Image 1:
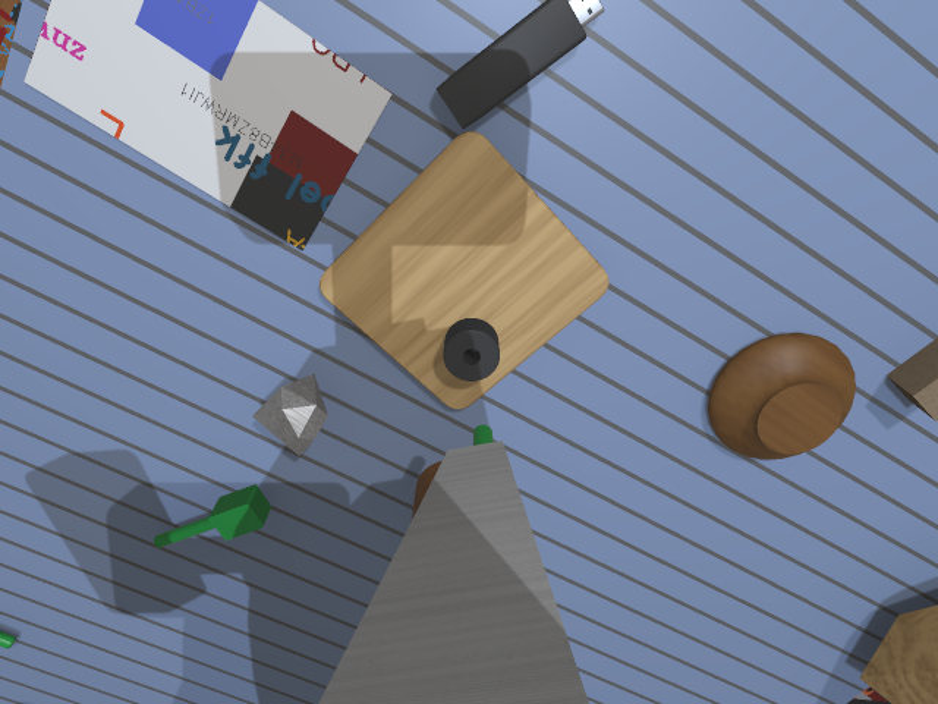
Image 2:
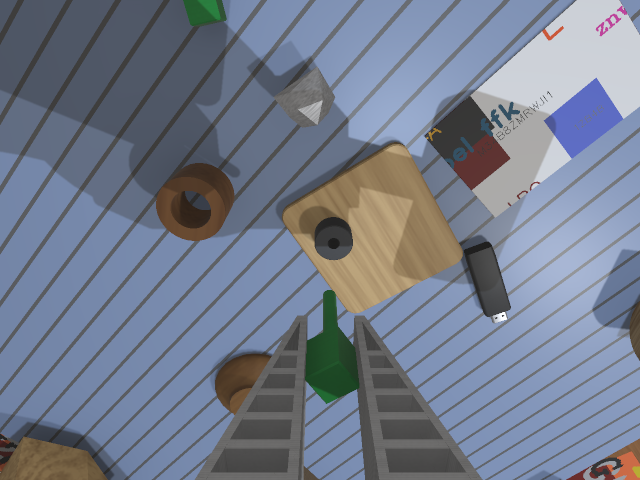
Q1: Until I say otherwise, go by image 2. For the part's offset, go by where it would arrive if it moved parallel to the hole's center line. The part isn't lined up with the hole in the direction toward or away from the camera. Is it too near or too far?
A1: Too far

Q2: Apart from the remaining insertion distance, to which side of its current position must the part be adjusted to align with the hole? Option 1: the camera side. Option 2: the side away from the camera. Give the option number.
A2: 1

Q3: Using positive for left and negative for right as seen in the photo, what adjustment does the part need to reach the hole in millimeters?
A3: -2.8 mm

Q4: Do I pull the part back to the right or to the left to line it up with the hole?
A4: right
